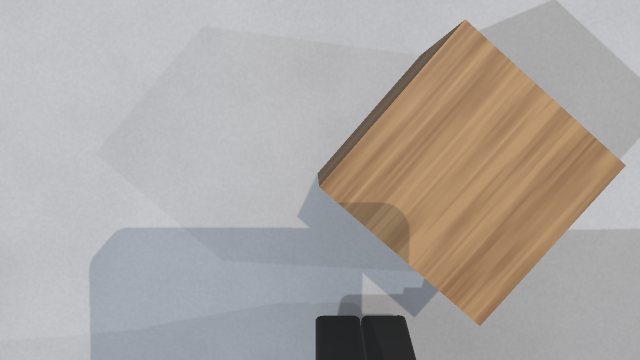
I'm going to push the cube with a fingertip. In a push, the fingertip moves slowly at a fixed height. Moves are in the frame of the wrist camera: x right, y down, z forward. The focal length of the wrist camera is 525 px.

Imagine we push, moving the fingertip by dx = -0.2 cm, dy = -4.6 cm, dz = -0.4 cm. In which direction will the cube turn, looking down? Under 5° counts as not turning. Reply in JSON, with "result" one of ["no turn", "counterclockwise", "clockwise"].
{"result": "clockwise"}

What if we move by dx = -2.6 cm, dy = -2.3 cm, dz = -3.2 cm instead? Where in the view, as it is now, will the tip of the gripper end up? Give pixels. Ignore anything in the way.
(214, 249)
